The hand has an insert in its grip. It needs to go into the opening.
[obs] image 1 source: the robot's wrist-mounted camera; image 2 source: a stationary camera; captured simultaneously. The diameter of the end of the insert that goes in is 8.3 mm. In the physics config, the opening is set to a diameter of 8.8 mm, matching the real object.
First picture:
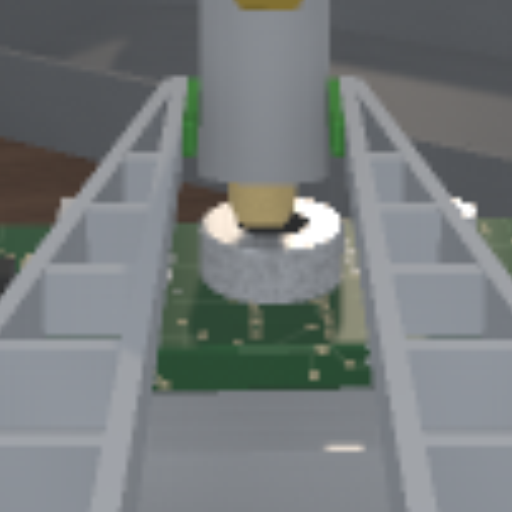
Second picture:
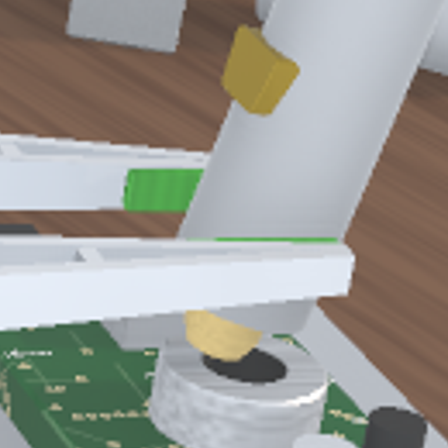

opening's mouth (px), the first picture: (272, 221)
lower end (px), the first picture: (261, 221)
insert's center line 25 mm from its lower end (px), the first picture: (264, 19)
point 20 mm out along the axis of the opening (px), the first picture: (272, 70)
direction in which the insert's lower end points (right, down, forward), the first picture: [-0.02, 1.00, 0.05]
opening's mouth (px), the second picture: (244, 364)
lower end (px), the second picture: (213, 346)
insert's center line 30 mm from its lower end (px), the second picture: (322, 88)
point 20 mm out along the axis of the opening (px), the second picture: (277, 188)
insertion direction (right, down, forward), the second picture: [-0.13, 0.89, 0.43]
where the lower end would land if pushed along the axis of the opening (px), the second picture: (211, 358)
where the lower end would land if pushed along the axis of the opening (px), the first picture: (261, 232)
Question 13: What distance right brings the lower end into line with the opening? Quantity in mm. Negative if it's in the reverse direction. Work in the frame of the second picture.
3.5
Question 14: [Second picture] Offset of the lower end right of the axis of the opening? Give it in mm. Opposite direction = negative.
-3.5
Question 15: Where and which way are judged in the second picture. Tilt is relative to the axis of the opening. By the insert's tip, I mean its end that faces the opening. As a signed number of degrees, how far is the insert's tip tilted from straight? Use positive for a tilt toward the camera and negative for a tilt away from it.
+5°
